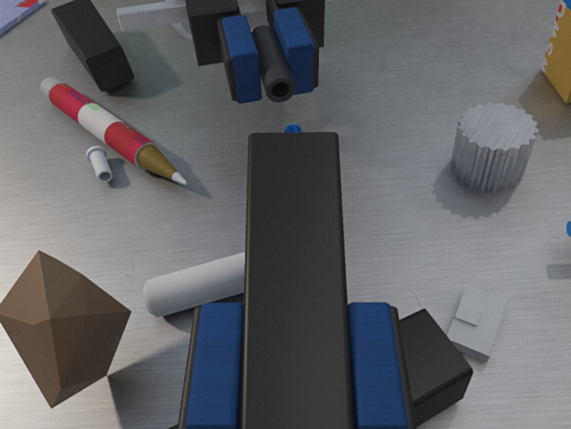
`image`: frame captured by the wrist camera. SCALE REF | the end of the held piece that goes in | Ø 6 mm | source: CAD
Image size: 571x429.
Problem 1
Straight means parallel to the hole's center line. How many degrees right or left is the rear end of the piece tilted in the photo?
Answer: 12.2° left.
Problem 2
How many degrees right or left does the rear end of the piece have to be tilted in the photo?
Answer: 12.2° right.
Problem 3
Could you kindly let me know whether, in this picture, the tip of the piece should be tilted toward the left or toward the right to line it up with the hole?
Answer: The tip should be tilted toward the left.
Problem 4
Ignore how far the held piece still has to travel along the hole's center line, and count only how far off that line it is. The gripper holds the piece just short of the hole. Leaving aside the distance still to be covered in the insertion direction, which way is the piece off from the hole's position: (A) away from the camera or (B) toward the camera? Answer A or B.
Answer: A
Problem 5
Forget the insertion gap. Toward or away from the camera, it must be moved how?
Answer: Toward the camera
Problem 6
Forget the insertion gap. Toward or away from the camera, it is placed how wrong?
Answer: Too far away from the camera
